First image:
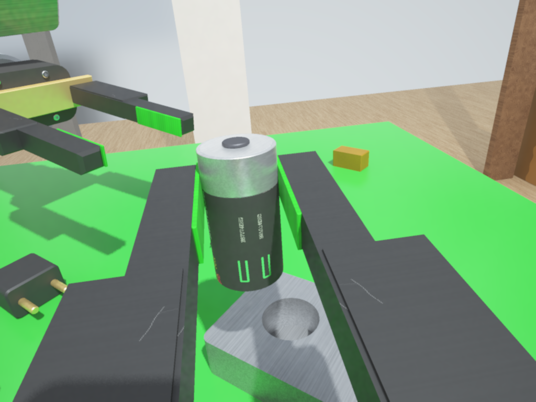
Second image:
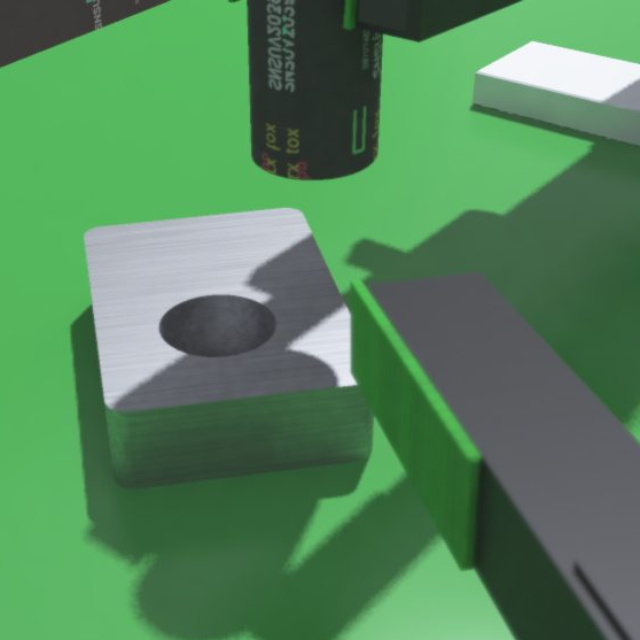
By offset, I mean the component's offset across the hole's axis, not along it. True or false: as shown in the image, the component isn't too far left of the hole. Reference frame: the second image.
True

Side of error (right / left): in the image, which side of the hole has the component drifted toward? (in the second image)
Right

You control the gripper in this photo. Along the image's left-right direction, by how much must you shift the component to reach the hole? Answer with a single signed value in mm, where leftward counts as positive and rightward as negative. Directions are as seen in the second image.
+21.4 mm
